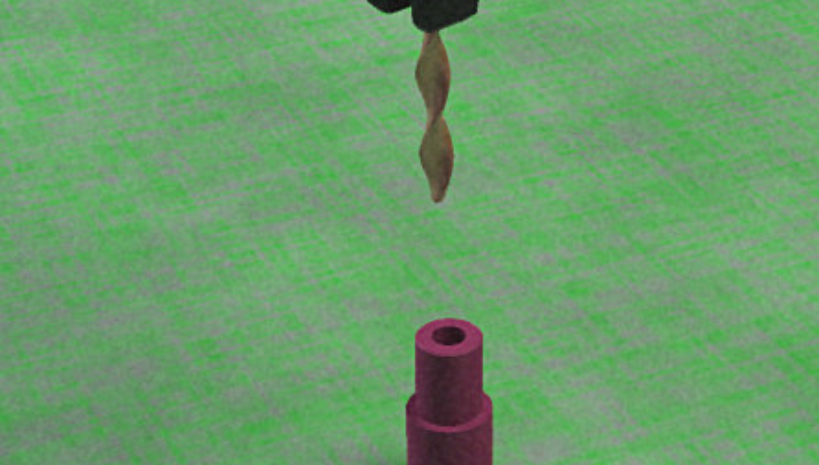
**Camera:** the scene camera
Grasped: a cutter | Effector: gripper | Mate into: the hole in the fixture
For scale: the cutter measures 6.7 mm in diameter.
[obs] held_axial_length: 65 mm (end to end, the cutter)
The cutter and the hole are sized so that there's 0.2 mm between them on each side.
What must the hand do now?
Swing the cutter's top 2° towards the camera, pivoting on its bottom. Move the cutter 1.8 mm right and 1.7 mm away from the camera. Then push it straight in.
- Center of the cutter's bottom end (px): (438, 194)
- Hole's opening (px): (448, 335)
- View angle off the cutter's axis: 62°
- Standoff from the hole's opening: 33.3 mm
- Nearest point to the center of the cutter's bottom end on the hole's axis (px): (447, 190)
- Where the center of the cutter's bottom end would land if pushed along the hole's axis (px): (439, 340)
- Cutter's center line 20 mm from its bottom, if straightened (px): (437, 102)
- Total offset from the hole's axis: 2.5 mm
